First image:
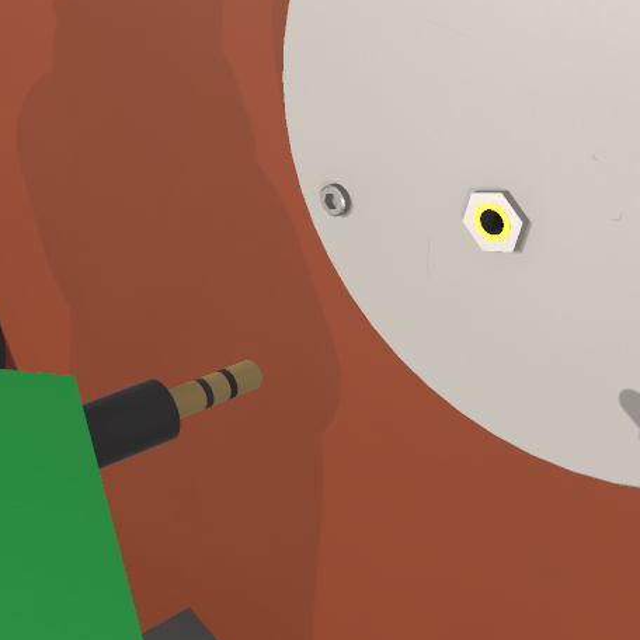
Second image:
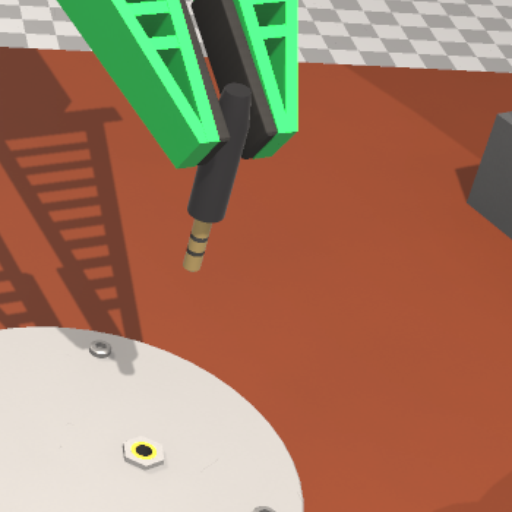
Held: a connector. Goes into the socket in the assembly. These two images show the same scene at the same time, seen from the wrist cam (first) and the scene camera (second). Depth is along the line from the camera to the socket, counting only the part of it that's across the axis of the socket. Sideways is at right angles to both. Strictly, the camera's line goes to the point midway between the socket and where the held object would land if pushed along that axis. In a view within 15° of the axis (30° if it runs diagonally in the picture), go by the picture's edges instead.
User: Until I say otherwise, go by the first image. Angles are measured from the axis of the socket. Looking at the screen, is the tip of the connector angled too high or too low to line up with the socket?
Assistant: Too low

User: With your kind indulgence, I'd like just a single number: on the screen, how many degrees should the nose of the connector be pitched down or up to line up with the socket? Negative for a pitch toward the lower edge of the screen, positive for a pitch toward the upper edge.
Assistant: +3°

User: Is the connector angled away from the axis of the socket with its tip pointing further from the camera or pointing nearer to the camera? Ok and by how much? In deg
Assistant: 1° nearer

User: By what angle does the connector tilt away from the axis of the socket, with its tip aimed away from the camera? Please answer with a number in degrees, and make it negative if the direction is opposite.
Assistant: -1
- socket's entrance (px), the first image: (491, 222)
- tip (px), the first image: (255, 372)
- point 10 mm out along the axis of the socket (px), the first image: (442, 244)
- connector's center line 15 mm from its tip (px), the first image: (153, 412)
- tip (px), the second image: (191, 268)
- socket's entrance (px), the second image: (143, 450)
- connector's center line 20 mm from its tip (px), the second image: (212, 186)
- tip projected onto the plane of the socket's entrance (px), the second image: (152, 436)
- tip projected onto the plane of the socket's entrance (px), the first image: (500, 259)

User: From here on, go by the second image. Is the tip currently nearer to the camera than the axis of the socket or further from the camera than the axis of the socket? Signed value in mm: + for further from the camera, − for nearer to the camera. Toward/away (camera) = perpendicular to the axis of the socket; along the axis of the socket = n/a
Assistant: 5.1

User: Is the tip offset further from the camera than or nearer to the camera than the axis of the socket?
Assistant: further

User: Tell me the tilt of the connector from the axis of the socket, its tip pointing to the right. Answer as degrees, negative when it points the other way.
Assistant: -2

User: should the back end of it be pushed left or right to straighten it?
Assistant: left
